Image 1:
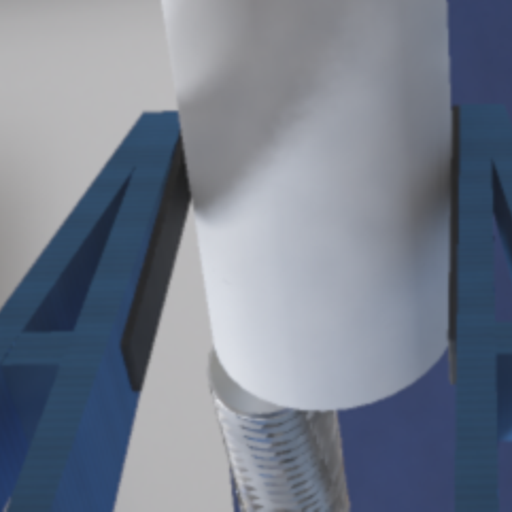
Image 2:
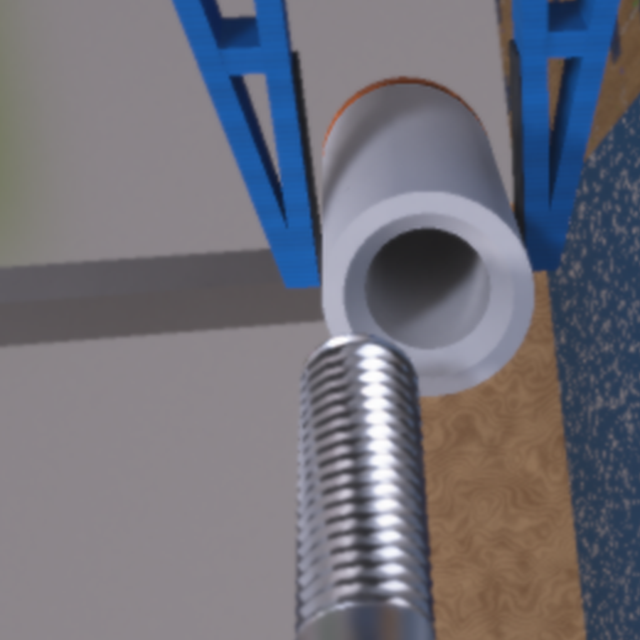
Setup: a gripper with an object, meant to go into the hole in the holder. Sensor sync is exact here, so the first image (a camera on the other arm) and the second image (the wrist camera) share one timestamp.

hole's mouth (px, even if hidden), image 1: (336, 312)
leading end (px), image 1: (267, 359)
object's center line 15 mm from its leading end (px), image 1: (284, 446)
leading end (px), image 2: (359, 378)
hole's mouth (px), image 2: (429, 298)
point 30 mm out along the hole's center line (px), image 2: (454, 457)
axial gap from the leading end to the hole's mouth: 8 mm
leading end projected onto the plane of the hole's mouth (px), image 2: (357, 339)
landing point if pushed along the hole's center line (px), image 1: (257, 282)
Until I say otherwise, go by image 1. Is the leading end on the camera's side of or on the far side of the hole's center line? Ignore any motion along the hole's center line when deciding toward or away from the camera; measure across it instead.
far side
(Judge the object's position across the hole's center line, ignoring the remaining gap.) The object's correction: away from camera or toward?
Toward the camera.
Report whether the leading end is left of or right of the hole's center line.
left
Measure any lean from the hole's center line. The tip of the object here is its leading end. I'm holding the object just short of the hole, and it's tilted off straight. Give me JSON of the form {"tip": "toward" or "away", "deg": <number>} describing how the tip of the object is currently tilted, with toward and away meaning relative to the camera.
{"tip": "toward", "deg": 15}
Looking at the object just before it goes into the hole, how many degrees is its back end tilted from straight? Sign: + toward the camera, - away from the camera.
-15°
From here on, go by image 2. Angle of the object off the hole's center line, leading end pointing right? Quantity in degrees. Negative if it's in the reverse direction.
2
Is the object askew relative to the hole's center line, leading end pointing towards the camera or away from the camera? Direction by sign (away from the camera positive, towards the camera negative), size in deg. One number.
-15
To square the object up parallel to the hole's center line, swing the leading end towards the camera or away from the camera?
away
